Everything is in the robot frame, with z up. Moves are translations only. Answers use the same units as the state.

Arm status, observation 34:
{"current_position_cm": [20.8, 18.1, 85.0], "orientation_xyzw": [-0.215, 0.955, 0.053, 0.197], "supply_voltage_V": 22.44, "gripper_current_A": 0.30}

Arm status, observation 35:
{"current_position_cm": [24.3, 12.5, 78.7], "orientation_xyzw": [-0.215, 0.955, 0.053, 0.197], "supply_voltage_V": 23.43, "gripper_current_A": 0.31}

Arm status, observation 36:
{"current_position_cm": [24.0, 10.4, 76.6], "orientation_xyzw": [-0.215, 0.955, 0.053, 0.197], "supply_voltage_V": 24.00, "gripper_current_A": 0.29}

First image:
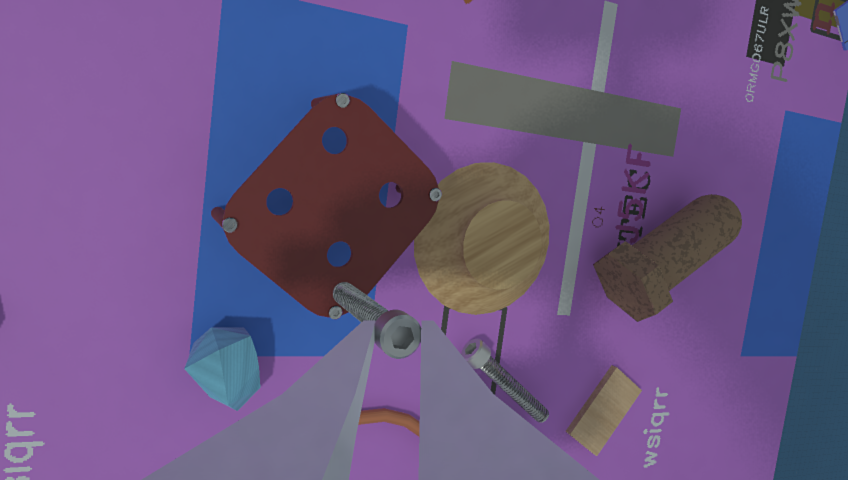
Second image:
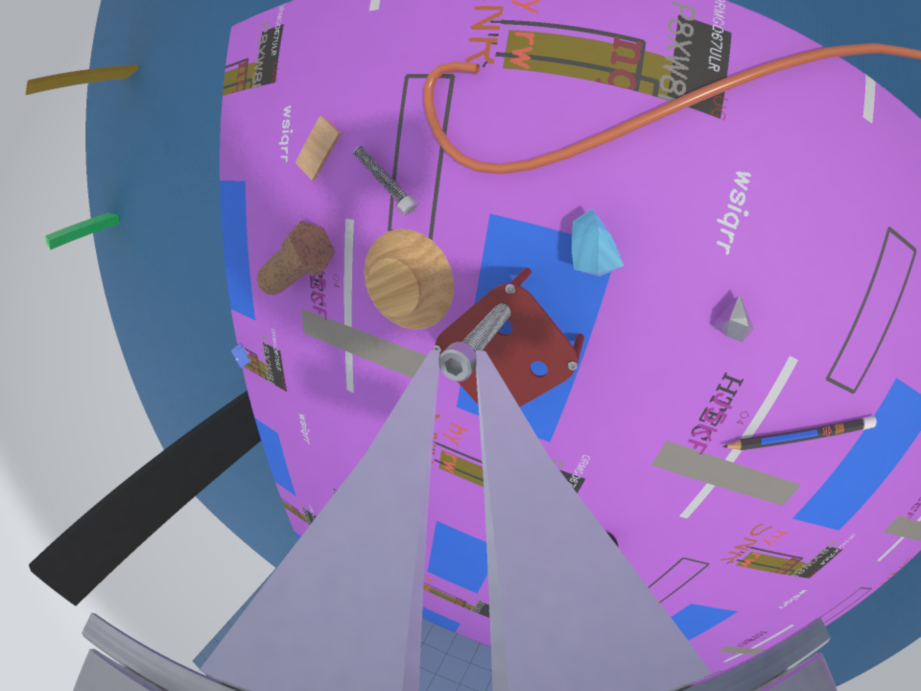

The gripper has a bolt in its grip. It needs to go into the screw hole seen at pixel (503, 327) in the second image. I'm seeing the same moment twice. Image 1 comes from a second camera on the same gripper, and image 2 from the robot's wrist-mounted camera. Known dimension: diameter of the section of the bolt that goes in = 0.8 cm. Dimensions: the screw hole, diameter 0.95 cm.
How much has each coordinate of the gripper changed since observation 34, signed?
[3.2, -7.7, -8.4]
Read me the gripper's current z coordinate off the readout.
76.6 cm
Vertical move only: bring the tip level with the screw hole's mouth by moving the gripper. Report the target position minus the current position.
[0.0, 0.0, -0.8]
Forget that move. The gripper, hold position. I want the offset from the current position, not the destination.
[0.0, 0.0, 0.0]
